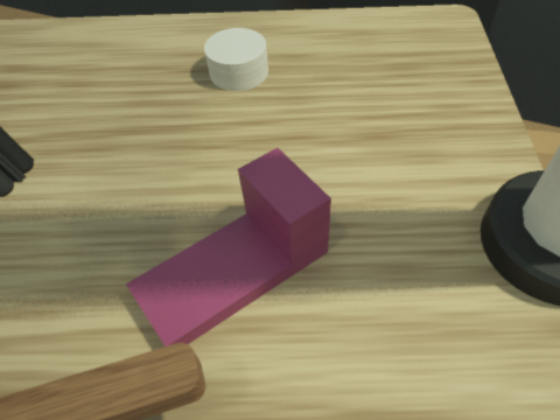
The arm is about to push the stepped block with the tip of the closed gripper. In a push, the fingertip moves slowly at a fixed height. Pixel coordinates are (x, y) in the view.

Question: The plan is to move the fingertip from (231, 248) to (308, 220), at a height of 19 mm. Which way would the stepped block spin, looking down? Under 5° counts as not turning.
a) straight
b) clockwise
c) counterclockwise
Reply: a
